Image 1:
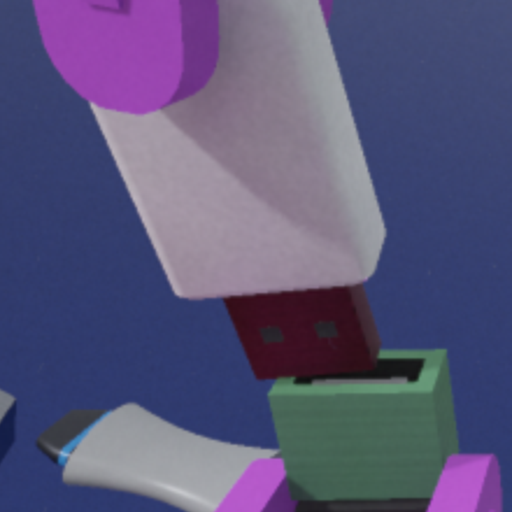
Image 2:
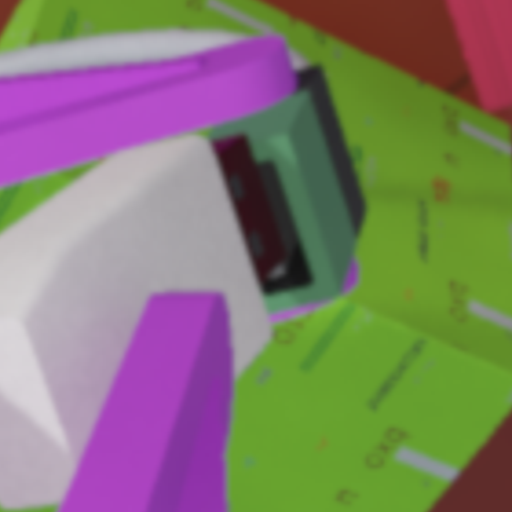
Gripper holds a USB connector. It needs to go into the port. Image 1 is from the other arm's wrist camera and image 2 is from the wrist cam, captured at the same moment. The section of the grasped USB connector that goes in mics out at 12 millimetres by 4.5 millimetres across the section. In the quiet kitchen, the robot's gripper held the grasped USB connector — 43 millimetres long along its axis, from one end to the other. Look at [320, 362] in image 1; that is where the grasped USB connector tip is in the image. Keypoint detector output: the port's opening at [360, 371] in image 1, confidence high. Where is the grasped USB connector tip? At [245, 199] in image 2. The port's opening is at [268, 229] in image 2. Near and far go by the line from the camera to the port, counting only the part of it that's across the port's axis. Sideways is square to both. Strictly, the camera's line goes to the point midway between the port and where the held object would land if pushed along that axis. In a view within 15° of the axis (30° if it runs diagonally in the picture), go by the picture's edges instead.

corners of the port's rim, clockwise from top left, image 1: [305, 360], [426, 358], [417, 383], [291, 385]
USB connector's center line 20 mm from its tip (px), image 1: [258, 193]
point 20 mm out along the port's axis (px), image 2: [226, 323]
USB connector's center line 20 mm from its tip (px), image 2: [154, 282]
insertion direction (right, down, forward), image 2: [0.01, -0.30, 0.95]
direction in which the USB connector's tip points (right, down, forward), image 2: [0.19, -0.27, 0.94]
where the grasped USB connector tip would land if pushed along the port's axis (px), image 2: [248, 193]
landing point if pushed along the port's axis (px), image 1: [322, 375]
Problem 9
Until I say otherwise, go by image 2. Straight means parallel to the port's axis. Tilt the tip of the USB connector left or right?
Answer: Left
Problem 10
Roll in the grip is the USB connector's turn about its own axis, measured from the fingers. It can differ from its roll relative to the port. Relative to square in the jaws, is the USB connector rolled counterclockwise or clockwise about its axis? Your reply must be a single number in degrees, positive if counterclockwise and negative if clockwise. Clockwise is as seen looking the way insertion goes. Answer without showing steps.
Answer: 15.5
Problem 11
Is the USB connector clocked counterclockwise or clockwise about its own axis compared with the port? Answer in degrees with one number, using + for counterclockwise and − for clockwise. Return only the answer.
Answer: 1.1
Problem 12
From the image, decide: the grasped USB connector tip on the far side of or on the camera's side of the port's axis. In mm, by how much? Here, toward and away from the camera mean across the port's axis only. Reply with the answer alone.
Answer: 2 mm to the camera's side
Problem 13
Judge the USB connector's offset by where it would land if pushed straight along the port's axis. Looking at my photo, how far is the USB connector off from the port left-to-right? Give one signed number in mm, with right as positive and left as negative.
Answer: -3 mm
